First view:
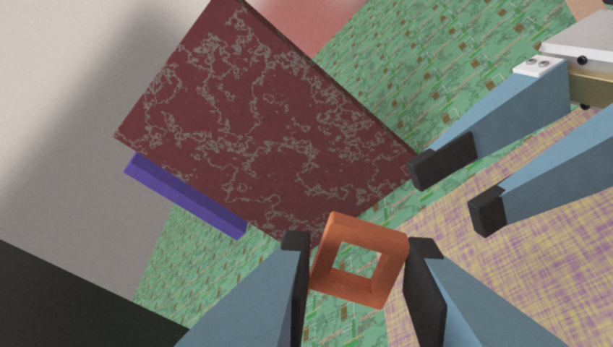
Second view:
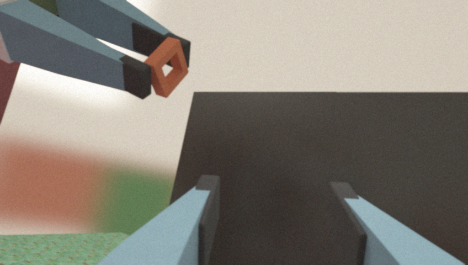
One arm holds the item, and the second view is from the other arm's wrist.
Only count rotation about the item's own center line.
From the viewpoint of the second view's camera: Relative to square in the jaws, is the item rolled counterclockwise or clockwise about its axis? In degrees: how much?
15 degrees counterclockwise

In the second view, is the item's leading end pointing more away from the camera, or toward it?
Toward

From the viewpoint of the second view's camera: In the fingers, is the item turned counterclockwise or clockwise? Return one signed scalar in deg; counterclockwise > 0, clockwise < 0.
+15

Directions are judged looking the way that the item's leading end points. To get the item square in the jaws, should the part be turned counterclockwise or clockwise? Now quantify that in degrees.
15 degrees counterclockwise

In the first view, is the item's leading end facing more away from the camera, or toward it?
Away

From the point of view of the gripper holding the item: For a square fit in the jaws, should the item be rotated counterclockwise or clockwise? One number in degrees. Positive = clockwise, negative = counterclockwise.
-15
